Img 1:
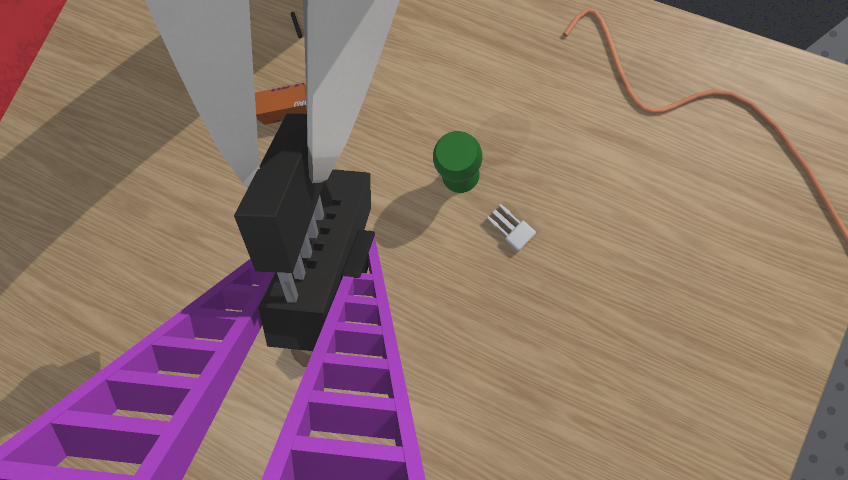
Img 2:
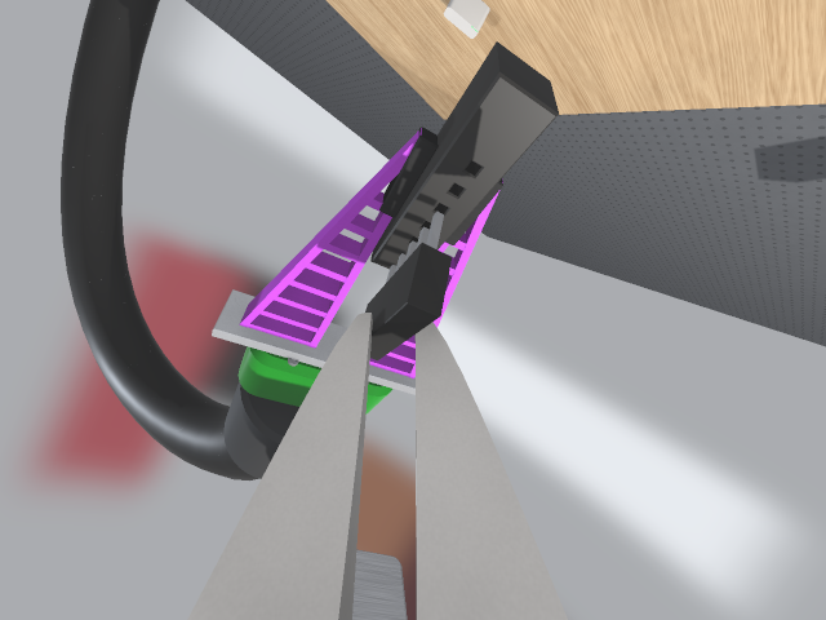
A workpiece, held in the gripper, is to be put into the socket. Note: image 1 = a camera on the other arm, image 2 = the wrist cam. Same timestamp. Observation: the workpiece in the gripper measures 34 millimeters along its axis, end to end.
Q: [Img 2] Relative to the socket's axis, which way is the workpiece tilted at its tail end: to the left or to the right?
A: Left

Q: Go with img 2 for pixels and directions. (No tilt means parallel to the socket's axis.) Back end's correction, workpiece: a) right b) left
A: a

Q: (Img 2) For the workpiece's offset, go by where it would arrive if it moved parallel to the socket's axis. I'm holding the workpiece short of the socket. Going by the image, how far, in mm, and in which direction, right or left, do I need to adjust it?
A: 7.3 mm, right

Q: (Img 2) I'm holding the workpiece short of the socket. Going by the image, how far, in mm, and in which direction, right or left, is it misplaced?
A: 7.3 mm, left

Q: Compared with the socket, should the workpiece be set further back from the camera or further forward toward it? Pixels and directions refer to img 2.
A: Further forward

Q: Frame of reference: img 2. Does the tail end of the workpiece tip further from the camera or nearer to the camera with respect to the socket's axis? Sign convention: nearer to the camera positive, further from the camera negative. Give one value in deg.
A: -5

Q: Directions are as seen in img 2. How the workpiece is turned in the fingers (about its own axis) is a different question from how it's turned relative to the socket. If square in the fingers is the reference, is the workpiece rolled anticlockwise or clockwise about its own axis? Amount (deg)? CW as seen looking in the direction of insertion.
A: Clockwise, 27°
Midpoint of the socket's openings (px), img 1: (323, 230)
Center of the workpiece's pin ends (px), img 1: (307, 254)
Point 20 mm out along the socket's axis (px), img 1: (318, 175)
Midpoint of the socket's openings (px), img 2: (441, 210)
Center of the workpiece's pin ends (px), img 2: (414, 244)
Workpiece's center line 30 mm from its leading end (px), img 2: (393, 324)
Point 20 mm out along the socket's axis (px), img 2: (437, 259)
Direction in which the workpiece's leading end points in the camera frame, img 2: [0.20, -0.85, 0.49]
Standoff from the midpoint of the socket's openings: 0.22 cm
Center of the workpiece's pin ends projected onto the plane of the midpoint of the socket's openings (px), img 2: (414, 239)
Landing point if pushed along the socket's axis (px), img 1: (307, 260)
